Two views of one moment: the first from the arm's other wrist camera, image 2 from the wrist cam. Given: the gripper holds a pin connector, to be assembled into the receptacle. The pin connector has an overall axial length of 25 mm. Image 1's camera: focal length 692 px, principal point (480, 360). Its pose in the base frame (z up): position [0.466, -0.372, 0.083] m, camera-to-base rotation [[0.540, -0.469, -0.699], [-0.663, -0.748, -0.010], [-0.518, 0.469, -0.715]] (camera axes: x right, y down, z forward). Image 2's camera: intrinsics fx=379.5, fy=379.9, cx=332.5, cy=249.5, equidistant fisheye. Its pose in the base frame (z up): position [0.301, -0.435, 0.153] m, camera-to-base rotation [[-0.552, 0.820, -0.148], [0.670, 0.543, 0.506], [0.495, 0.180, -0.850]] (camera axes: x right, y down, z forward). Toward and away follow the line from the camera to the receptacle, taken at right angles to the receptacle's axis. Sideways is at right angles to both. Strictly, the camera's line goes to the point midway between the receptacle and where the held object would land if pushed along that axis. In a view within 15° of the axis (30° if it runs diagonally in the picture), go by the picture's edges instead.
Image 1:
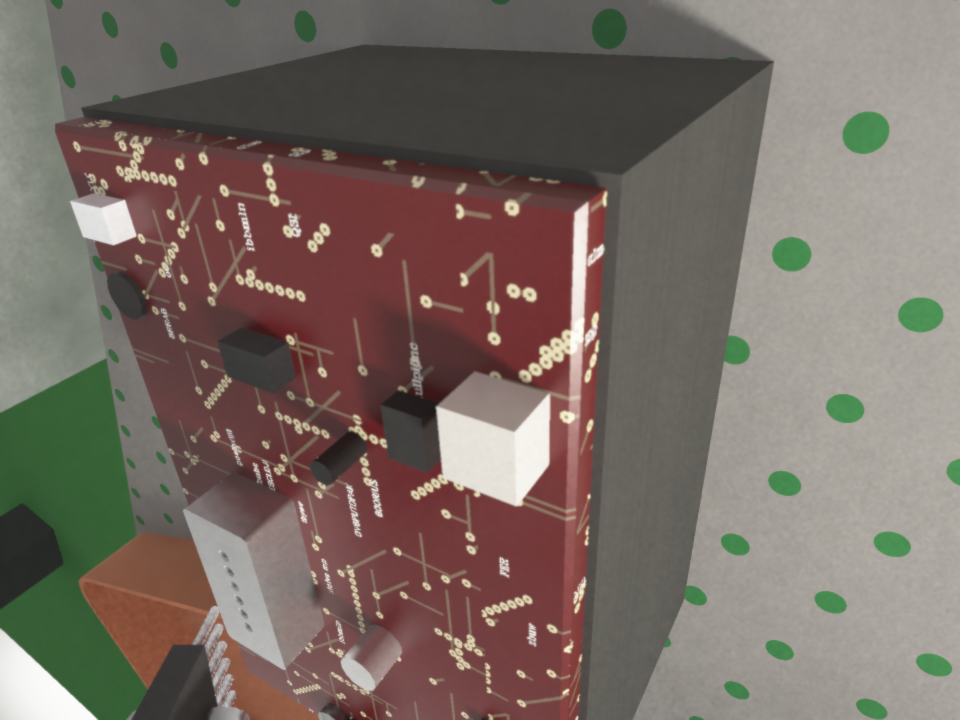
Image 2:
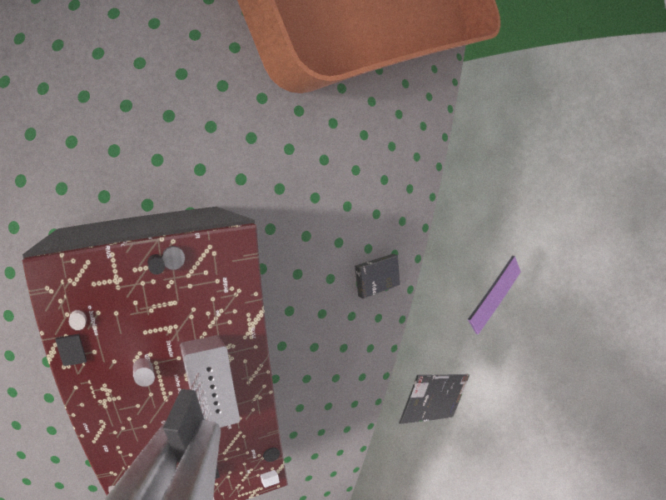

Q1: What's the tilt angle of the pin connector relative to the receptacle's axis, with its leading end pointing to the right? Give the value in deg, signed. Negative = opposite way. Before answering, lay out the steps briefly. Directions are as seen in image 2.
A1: Leading end at (204, 395)
20 mm back along its center line: (186, 442)
If it were straight, that would be at (220, 431)
The difference has a component of 36.3 px to the left
At about 3.45 px/mm, that's 36.3 / 3.45 = 10.5 mm
Its tail end leans asin(10.5 / 20) = 32° that way, so its leading end points to the right
So: 32
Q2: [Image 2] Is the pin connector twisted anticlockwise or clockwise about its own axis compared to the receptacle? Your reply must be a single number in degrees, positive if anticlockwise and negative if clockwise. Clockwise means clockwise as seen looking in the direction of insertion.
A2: 1
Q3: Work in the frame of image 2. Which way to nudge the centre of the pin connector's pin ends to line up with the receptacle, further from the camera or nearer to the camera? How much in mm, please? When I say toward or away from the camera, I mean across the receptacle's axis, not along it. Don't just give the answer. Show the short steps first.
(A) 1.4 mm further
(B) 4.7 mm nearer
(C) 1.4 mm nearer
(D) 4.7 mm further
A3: Image 2: leading end at (204, 395), receptacle at (213, 391)
Image 1: leading end at (224, 652), receptacle at (236, 593)
Let g be the gap along the axis, d the offset away from image 2's camera, and s the offset to the right in image 2
s ≈ -3.2 mm
In image 2 it looks 0.0 mm out along the axis: 0.55 g + 0.84 d + 0.02 s = 0.0
In image 1 it looks 7.0 mm out along the axis: 0.94 g - 0.22 d + 0.26 s = 7.0
Solving: g = 7.2 mm, d = -4.7 mm
So: D
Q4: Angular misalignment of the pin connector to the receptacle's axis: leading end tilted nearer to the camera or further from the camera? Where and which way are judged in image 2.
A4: nearer
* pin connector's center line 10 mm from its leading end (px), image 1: (200, 705)
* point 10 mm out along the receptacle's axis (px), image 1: (186, 638)
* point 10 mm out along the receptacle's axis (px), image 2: (220, 406)
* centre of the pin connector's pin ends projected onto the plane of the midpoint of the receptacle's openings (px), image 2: (200, 384)
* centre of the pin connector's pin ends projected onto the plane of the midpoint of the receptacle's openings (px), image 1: (258, 619)
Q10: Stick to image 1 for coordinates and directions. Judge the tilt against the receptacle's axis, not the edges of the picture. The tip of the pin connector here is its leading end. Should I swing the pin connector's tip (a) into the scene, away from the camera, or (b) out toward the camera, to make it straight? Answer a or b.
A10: b
